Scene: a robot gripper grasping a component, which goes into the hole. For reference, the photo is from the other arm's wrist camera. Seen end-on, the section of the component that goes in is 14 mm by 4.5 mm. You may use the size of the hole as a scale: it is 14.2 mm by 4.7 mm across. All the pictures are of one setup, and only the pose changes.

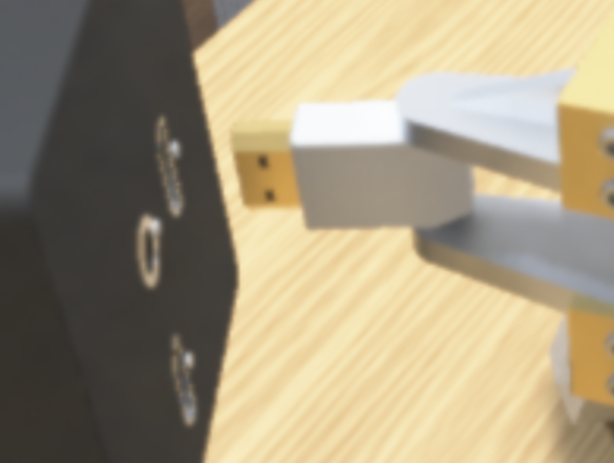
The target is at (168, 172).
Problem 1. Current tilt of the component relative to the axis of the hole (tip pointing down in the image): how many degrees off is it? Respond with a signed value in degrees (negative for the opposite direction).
0

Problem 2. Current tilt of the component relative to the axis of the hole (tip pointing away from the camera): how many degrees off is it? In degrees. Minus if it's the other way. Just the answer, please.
0

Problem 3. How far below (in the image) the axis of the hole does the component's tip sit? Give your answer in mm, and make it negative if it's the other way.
0

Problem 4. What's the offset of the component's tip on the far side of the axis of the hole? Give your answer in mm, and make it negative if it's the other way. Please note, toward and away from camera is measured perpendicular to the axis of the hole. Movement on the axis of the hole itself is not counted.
0

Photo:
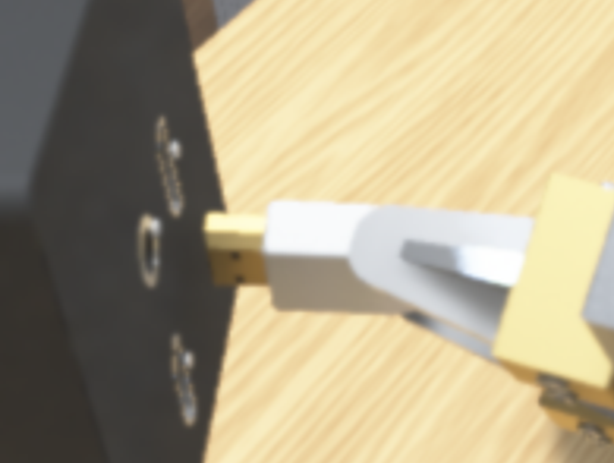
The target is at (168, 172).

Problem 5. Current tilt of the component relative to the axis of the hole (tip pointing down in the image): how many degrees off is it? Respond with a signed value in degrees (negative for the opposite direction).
-4

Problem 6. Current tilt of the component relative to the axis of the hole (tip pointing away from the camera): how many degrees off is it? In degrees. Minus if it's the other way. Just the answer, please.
-3

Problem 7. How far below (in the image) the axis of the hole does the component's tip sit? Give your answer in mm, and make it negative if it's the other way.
12

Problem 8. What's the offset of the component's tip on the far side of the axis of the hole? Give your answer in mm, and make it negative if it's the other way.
9

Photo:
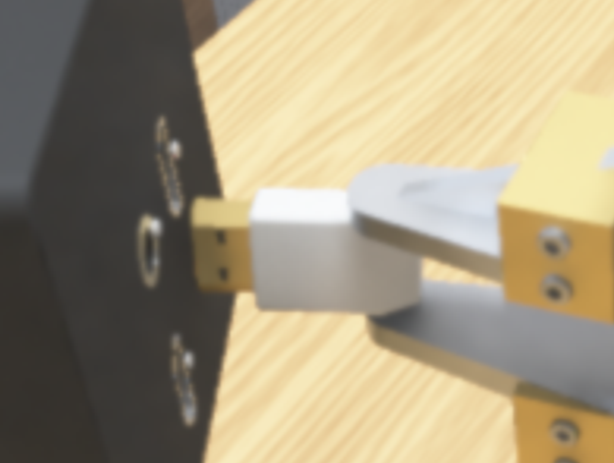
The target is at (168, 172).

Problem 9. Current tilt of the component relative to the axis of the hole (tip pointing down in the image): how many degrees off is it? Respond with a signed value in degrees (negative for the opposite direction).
-3

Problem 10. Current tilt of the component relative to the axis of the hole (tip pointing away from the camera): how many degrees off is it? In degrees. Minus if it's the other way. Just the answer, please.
-2

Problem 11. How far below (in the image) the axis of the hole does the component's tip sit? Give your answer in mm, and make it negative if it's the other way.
11

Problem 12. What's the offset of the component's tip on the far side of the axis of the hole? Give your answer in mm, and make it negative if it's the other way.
7
